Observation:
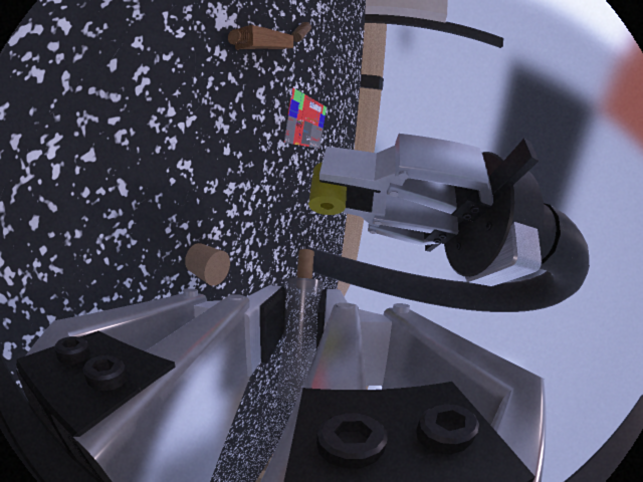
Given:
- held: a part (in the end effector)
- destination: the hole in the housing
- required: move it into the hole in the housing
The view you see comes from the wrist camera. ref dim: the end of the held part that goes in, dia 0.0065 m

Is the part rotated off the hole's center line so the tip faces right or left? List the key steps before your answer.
Tip at (306, 251)
50 mm back along its center line: (298, 369)
If it were straight, that would be at (293, 369)
The difference has a component of 5.0 px right
At about 2.51 px/mm, that's 5.0 / 2.51 = 2.0 mm
Its back end leans asin(2.0 / 50) = 2° that way, so its tip points left
So: Left
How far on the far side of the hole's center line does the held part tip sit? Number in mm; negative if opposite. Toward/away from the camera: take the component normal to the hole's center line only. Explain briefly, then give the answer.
Tip at (306, 251), hole at (326, 206)
Gap along the axis ≈ 31.5 mm
Pushed straight in, it lands at (314, 190)
Its miss has a component of 14.6 px towards the camera
Scale that way ≈ 1.01 px/mm
Offset = 14.6 / 1.01 = 14.5 mm
So: -14.5
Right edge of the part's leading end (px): (313, 251)
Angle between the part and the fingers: 71°
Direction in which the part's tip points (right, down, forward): [0.05, -0.94, 0.34]
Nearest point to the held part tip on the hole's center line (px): (321, 262)
